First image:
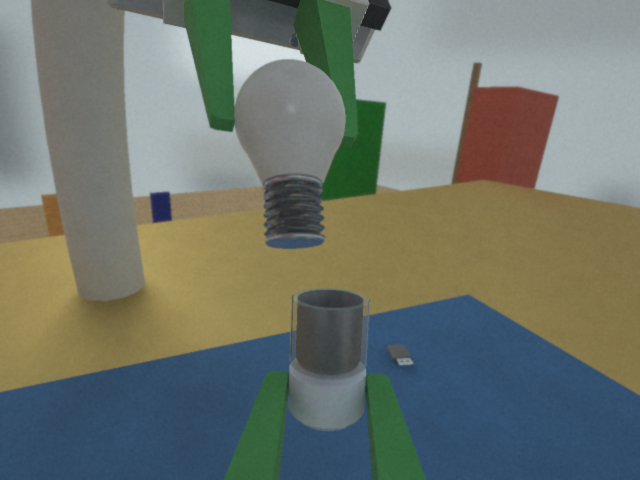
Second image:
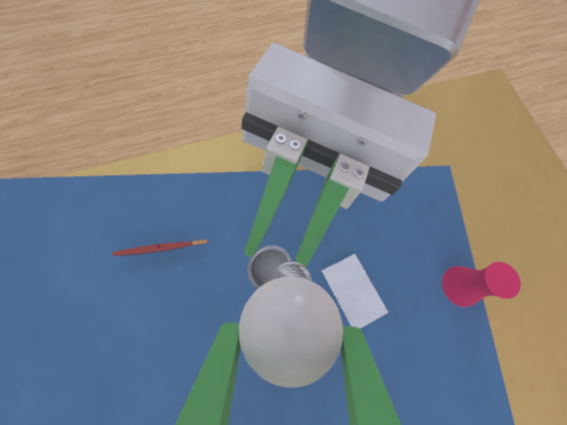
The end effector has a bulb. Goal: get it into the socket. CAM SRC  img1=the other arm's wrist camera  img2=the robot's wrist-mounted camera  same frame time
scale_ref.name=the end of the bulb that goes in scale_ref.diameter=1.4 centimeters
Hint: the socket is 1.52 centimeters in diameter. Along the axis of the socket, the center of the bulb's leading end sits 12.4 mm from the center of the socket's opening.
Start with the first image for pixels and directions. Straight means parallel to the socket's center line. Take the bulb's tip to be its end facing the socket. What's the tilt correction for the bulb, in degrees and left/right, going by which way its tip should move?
4.8° left

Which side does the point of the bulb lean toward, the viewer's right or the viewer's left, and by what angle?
The viewer's right, 4.8°

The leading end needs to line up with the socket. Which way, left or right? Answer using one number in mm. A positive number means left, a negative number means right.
-8.5

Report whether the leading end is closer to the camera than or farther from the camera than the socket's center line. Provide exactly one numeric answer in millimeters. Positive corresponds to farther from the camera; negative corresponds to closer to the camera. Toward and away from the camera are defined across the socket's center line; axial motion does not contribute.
-0.8

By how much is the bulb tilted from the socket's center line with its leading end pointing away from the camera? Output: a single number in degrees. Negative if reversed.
-17.6

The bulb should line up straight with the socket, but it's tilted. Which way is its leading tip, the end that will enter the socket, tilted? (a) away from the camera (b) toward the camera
b

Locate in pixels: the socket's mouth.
(330, 298)

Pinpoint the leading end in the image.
(295, 243)

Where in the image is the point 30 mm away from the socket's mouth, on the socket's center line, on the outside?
(335, 166)

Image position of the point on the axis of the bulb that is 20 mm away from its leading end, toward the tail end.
(291, 160)

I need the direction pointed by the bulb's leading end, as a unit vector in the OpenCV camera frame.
[0.05, 0.98, -0.19]

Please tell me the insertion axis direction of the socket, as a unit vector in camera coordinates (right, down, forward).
[-0.04, 0.99, 0.11]

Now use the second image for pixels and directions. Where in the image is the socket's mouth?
(270, 269)

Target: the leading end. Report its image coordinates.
(291, 279)

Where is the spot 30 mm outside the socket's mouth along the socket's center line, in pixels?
(265, 277)

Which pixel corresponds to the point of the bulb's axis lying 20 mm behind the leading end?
(291, 308)

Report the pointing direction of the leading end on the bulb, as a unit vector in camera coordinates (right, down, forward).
[0.03, -0.22, 0.98]

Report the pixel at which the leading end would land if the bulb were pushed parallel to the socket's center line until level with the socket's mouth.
(290, 275)

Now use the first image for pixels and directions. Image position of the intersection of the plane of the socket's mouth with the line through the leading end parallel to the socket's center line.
(293, 297)

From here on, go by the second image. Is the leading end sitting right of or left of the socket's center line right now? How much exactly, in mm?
8.2 mm right

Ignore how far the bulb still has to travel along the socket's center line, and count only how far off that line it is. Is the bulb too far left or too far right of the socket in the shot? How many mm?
Right, 8.2 mm
